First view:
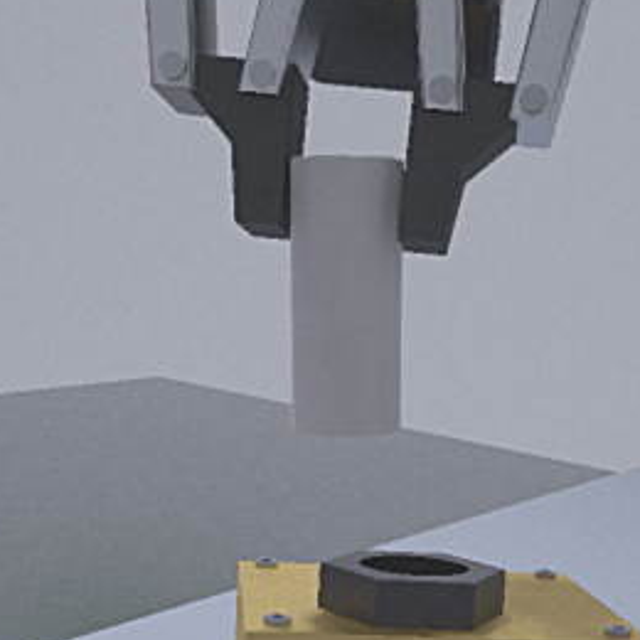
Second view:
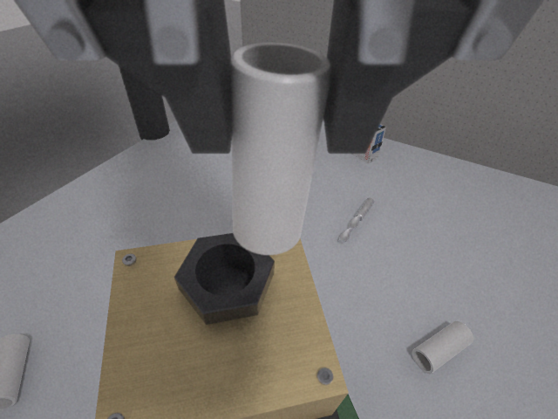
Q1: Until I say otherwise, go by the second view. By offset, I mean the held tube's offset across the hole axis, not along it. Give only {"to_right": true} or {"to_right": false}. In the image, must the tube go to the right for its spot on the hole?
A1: {"to_right": false}

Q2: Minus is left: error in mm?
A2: 13.6 mm

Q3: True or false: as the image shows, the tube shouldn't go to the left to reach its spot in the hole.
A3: False

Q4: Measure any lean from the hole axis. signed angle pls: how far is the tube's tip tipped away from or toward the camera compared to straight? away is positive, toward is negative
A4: -5°

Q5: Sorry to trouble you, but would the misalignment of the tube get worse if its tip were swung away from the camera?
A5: No

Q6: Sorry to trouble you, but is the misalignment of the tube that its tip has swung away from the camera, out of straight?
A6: No

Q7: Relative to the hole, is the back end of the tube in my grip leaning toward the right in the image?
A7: Yes

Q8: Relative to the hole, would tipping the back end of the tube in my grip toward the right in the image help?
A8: No

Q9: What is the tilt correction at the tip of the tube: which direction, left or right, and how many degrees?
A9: Right, 3°

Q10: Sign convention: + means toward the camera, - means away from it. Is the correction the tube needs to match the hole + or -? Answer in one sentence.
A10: The correction is -.
